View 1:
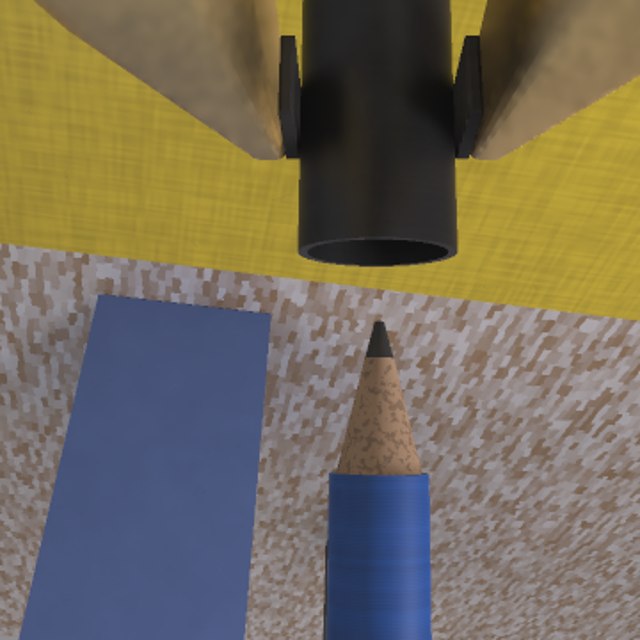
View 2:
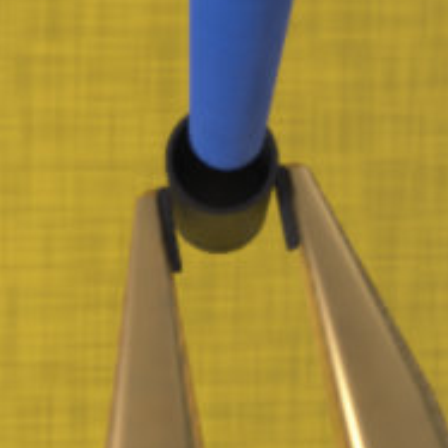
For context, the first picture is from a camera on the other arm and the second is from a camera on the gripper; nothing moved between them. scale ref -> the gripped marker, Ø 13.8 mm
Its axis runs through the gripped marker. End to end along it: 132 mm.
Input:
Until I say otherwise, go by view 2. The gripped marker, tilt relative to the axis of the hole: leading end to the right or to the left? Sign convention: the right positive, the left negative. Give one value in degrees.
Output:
0
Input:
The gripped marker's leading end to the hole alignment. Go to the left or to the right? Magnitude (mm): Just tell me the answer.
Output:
Left, 0.3 mm
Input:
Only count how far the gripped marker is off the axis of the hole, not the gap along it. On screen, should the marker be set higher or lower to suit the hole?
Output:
higher
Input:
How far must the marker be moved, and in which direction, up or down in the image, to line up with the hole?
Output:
2.4 mm up
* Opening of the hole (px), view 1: (377, 253)
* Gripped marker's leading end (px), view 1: (379, 321)
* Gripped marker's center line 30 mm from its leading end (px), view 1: (379, 546)
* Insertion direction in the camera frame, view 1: [0.00, -0.96, 0.28]
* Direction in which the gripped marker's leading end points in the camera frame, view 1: [0.01, -0.96, 0.28]
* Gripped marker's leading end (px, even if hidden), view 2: (224, 157)
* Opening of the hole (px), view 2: (221, 157)
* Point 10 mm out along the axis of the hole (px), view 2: (222, 146)
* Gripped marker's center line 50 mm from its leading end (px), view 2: (231, 86)
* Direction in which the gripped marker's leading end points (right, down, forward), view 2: [-0.02, 0.37, 0.93]
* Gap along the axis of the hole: 10.4 mm
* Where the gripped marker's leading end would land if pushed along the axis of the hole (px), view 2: (223, 169)
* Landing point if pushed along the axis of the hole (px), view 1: (379, 250)
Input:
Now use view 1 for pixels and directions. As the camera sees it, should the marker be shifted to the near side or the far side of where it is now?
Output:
the far side
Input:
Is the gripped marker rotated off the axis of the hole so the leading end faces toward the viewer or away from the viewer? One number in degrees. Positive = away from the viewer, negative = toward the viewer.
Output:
0
